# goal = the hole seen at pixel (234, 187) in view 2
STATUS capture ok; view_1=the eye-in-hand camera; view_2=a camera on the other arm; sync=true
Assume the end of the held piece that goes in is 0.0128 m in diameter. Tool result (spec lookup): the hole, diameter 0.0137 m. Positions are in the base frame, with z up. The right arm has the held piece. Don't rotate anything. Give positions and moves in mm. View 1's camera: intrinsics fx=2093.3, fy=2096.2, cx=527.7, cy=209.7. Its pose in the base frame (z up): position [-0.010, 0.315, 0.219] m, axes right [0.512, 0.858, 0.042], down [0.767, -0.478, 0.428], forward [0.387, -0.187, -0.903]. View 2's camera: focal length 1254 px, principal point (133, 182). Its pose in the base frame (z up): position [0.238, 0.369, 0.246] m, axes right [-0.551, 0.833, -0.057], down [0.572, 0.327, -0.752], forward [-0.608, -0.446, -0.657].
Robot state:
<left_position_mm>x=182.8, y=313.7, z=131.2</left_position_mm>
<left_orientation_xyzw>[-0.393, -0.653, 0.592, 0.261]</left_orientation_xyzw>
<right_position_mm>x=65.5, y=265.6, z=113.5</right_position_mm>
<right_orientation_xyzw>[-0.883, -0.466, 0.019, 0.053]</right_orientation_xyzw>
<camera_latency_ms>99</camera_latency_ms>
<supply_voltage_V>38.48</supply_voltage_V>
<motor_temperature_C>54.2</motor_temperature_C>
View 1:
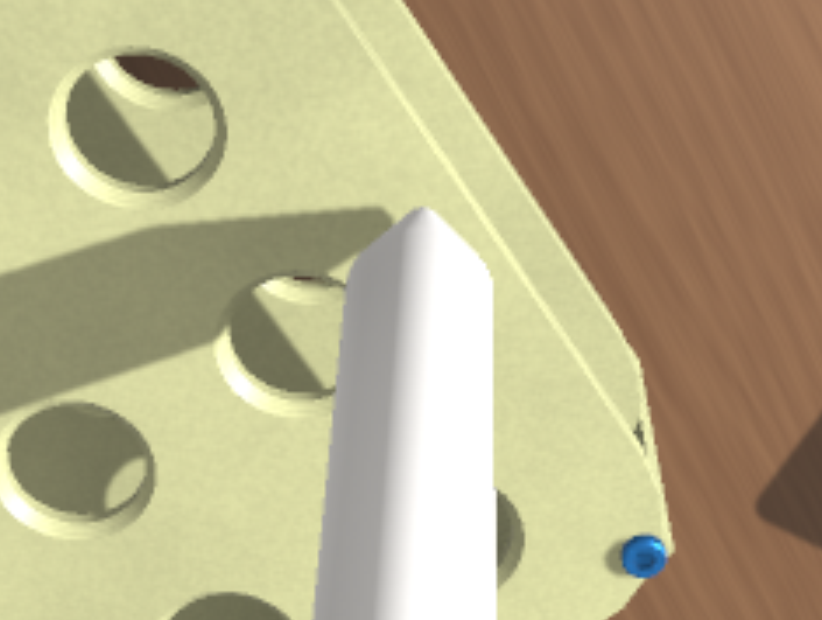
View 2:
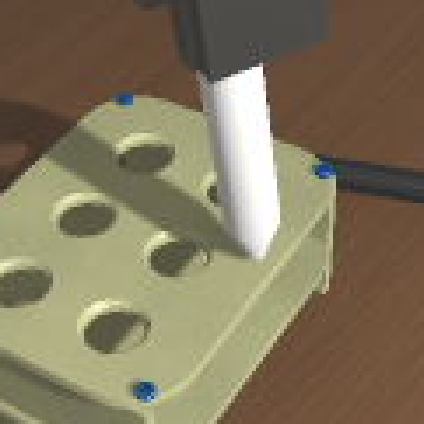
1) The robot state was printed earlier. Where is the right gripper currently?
x=65.5, y=265.6, z=113.5
